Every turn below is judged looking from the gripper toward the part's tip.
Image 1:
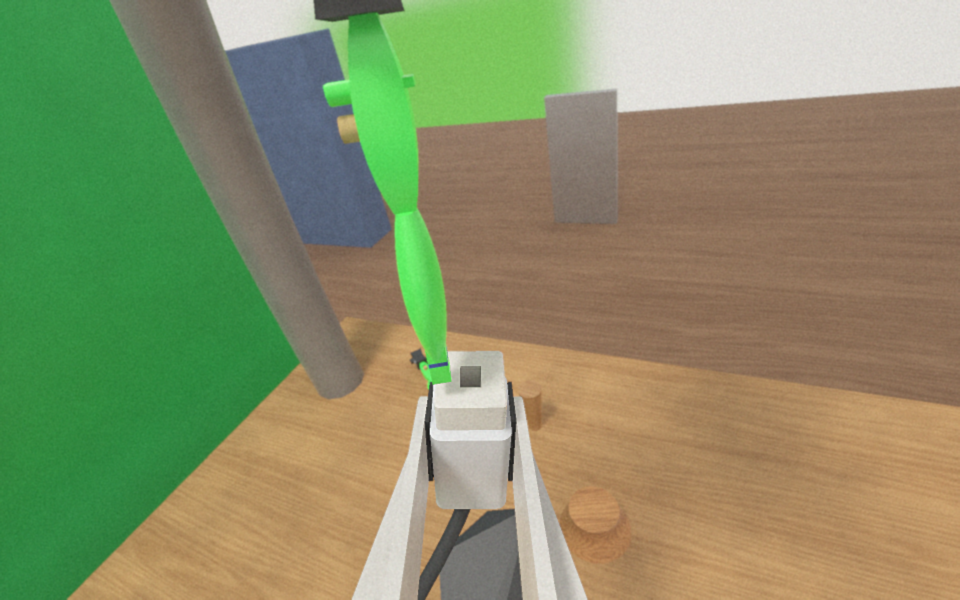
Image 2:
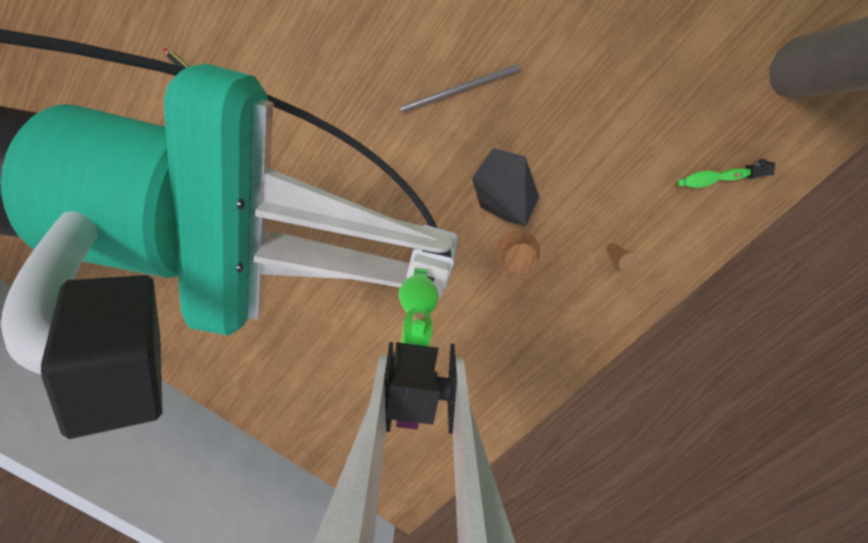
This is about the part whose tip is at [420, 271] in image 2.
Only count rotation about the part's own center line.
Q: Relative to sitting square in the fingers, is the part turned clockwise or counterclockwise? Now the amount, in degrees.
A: 7° clockwise
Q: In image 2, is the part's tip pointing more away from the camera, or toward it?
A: away
